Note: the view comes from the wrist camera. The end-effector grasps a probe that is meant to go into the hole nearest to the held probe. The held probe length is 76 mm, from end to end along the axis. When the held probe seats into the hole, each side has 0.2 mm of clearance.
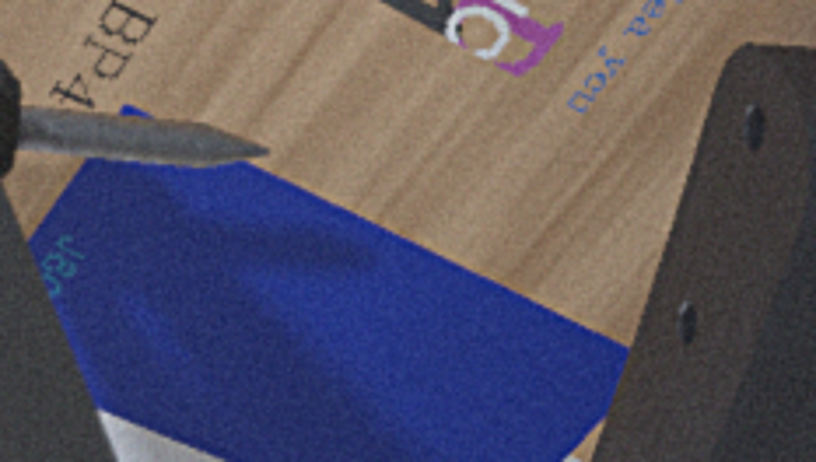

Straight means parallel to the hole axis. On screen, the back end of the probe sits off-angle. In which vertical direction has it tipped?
Up
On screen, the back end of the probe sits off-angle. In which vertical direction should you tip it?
Down
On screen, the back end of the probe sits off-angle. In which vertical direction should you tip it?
Down
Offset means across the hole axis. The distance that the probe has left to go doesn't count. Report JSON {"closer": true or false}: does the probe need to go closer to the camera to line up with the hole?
{"closer": false}
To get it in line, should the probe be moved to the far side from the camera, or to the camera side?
To the far side from the camera, 1.4 mm.
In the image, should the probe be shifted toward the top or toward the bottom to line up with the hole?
Toward the top
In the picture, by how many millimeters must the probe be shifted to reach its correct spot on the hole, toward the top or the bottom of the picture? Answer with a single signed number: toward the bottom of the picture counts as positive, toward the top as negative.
-4.7 mm
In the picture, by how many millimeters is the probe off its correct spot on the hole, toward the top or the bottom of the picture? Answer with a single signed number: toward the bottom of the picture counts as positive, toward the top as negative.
+4.7 mm
